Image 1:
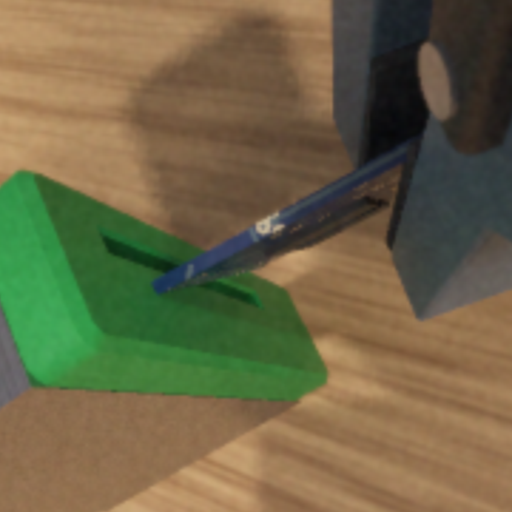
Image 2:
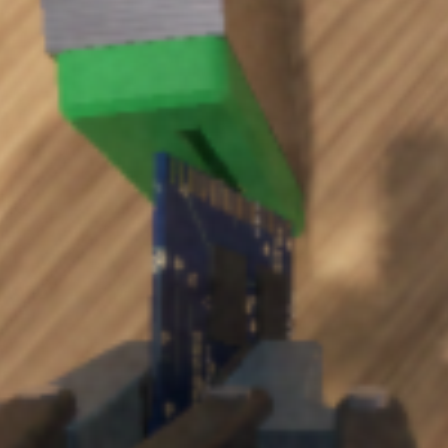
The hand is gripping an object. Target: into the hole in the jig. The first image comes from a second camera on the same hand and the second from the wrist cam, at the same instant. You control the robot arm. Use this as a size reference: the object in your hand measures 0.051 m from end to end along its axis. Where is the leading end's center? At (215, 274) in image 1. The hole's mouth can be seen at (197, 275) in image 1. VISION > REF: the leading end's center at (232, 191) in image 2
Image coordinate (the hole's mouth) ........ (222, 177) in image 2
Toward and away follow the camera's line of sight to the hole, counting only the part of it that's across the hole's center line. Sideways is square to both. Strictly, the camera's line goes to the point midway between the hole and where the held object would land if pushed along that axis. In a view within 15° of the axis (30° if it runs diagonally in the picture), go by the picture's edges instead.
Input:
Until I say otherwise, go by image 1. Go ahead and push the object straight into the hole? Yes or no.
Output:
No. Swing the object's rear end 6° toward the top of the picture and 3° further from the camera, pivoting on its leading end. Twist it 18° clockwise, as seen from its rear end. Shift the object 0.0012 m toward the top of the picture and 0.0037 m nearer to the camera. Then guide it straight in.
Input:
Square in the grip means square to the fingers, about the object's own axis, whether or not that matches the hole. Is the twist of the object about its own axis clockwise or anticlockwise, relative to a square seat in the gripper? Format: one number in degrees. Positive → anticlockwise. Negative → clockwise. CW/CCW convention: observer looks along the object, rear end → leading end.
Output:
18
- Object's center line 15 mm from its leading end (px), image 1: (309, 224)
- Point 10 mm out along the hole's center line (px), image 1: (257, 234)
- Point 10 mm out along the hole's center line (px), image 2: (229, 244)
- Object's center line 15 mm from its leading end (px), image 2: (230, 289)
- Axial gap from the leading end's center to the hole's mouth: 0.0009 m
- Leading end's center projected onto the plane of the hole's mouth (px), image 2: (231, 185)
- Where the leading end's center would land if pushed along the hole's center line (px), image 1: (210, 278)
